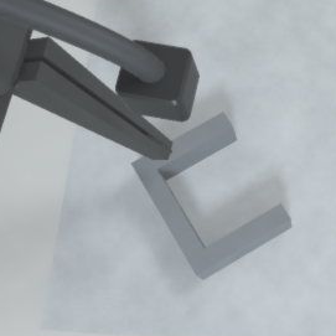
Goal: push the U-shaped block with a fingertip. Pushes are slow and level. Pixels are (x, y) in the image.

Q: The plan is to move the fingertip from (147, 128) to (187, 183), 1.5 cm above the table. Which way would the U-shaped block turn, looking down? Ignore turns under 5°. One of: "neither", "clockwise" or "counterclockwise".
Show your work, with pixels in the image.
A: In the image, it goes mostly down.
The center of mass is at (201, 202).
The push's line passes through the center of mass.
Pushing down, through the center of mass, slides it with almost no turn.
Answer: neither
